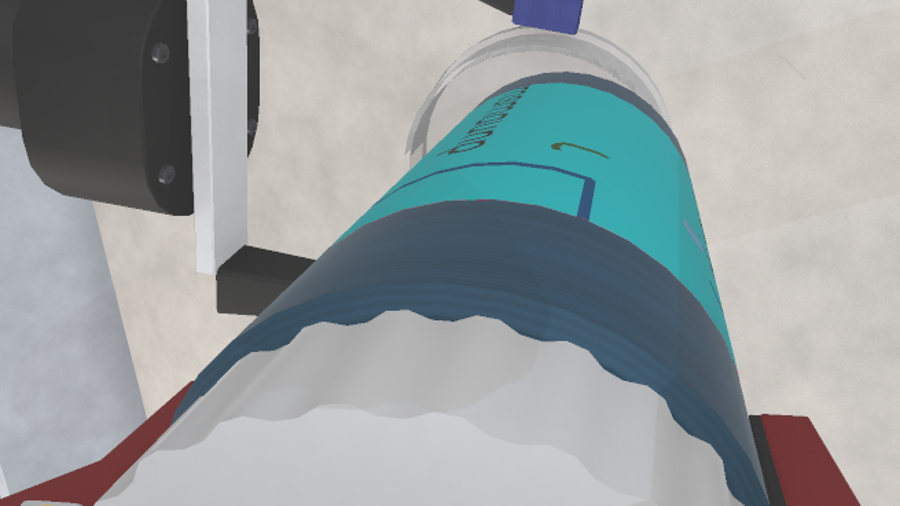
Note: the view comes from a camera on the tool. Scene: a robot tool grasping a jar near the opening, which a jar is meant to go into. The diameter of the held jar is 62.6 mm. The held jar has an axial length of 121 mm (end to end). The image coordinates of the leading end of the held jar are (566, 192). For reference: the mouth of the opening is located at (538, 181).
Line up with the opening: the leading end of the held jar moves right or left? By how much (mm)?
left, 7.8 mm
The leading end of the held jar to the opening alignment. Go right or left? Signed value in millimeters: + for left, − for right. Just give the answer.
7.8
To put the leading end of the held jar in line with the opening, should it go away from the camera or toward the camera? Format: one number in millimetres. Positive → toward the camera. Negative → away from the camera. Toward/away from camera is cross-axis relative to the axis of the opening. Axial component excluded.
-2.4
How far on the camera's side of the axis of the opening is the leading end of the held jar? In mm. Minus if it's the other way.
2.4
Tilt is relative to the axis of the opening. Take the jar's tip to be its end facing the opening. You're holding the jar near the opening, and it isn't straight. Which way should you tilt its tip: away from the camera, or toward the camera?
toward
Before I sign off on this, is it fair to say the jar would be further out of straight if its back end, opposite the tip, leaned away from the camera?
No
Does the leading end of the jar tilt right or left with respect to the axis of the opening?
right
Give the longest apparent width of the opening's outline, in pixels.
261 px
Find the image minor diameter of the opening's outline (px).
240 px
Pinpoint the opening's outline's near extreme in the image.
(566, 55)
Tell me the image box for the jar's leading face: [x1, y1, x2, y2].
[453, 79, 681, 293]
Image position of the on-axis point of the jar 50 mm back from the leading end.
(538, 286)
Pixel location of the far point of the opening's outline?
(513, 290)
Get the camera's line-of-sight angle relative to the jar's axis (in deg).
21°
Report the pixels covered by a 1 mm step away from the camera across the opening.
3.4
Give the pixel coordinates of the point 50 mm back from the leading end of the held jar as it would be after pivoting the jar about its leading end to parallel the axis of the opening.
(547, 298)
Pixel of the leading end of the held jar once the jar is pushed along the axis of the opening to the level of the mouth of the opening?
(568, 179)
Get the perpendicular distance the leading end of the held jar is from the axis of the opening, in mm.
8.1 mm
